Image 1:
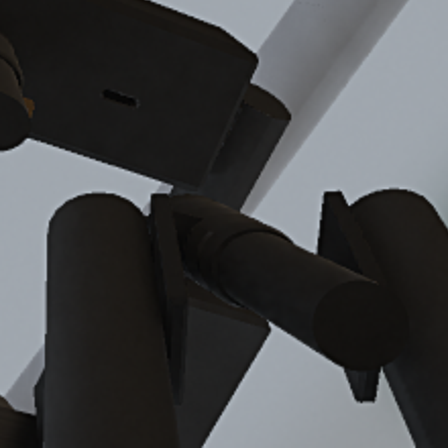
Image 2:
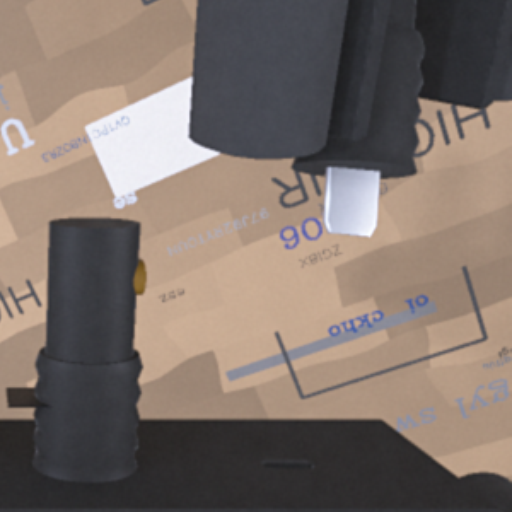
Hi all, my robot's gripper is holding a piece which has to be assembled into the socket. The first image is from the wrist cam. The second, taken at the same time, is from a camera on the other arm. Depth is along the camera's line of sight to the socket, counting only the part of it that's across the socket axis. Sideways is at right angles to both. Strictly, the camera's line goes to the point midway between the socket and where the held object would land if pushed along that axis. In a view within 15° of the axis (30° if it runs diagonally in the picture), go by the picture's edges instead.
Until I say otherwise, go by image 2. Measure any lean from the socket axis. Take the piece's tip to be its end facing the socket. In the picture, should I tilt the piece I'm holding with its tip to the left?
Yes

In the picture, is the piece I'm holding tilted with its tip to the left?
No

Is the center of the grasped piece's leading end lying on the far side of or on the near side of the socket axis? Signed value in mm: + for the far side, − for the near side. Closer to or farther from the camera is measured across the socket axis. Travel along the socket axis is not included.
-3.8

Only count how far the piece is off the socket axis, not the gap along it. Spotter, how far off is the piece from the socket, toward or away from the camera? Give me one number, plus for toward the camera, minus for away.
+3.8 mm

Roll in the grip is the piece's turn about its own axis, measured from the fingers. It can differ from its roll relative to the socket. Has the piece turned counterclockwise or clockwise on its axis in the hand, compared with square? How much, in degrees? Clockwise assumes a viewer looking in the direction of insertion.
Clockwise, 19°

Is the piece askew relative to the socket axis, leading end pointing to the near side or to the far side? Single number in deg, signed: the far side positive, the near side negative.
-16

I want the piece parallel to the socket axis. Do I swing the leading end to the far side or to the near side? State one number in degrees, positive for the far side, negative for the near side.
+16
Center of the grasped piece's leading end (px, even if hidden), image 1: (166,218)
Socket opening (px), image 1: (120,99)
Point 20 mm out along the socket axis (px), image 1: (155,152)
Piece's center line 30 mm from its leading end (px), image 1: (320,302)
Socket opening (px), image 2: (289,464)
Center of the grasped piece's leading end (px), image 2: (348,234)
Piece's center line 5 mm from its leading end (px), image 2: (351,186)
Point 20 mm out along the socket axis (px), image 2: (307,301)
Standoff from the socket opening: 28.5 mm
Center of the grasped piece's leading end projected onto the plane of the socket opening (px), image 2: (317,485)
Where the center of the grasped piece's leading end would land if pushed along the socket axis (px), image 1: (114,129)

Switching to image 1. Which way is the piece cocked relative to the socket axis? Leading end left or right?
Left

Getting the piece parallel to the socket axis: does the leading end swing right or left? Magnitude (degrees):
Right, 11°

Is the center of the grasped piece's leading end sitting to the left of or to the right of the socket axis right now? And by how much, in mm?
Left, 1.0 mm

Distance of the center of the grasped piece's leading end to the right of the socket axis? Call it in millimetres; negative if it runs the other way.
-1.0

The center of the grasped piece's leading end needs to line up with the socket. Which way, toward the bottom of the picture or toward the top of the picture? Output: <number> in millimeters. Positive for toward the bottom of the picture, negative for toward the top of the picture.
-4.9

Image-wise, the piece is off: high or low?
Low
